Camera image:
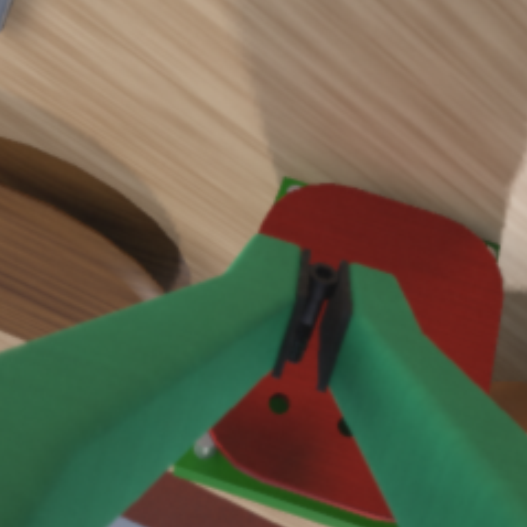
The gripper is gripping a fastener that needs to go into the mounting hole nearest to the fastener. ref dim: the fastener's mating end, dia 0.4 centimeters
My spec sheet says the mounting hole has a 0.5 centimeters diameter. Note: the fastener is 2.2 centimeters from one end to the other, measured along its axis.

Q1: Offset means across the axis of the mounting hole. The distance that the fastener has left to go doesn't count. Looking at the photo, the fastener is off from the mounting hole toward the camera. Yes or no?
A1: Yes
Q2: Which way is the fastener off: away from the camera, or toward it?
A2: toward
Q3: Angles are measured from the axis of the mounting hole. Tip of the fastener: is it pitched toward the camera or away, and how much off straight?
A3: Toward, 22°
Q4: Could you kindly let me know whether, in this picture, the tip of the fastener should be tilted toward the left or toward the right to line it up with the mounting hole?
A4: The tip should be tilted toward the right.
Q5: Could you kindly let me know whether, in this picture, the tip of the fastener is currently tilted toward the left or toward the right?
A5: The tip is tilted toward the left.
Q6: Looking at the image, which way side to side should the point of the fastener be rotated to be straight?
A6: Right
